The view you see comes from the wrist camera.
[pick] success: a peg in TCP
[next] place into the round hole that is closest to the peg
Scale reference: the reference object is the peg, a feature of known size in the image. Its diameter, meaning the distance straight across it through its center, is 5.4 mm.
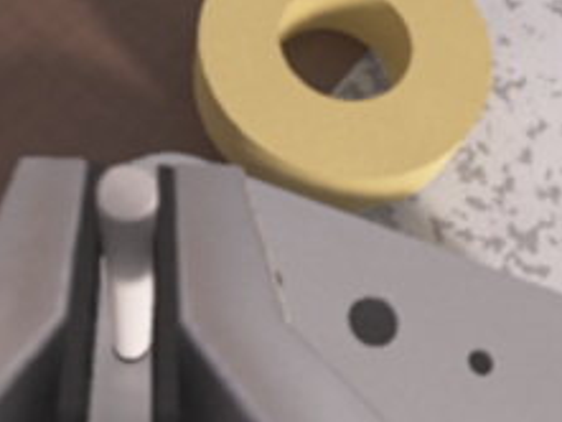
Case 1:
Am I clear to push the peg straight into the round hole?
Yes. It's lined up and straight, so slide it straight in.
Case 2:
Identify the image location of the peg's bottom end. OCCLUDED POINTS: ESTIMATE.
(130, 338)
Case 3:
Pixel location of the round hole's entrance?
(130, 344)
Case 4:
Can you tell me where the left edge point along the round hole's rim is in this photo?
(111, 344)
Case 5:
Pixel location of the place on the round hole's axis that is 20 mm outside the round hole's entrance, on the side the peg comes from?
(130, 313)
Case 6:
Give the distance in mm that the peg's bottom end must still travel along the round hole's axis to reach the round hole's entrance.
Unclear from nearly end-on: roughly 0 to 12 mm. A side view would settle it.
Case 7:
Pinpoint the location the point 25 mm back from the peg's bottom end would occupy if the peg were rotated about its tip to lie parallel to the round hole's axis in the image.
(130, 296)
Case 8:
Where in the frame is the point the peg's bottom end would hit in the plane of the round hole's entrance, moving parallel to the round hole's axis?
(130, 344)
